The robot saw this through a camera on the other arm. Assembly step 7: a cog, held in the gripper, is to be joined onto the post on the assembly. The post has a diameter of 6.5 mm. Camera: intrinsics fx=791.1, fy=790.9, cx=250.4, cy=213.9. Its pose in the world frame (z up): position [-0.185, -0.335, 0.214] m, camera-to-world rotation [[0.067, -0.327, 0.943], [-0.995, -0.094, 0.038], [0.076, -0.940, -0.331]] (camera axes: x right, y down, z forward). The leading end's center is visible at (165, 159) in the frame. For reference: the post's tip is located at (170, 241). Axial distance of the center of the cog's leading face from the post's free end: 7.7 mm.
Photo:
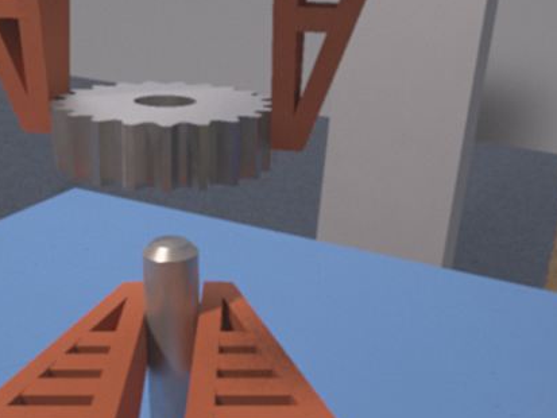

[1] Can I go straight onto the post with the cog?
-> Not yet. Move the cog 8 mm closer to the camera. Then push it straight on.

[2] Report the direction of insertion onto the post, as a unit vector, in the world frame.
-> [-0.01, -0.08, -1.00]

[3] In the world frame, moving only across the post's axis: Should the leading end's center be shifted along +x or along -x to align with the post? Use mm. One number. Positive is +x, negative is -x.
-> -8

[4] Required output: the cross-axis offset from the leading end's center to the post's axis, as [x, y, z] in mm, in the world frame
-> [-7.5, -1.5, 0.2]

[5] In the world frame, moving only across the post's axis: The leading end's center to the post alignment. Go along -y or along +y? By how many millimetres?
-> -y, 2 mm

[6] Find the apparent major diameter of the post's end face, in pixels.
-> 36 px

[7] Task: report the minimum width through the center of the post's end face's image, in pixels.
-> 13 px

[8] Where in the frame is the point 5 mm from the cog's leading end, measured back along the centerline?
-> (165, 118)

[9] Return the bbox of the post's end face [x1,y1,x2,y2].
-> [151, 235, 188, 248]

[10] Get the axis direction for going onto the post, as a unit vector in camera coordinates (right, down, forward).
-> [0.00, 0.95, 0.32]

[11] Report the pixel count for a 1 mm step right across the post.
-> 8.8

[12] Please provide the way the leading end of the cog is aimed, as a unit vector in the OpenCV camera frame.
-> [-0.03, 0.94, 0.33]

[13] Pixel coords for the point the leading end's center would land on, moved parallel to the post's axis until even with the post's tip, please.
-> (167, 219)
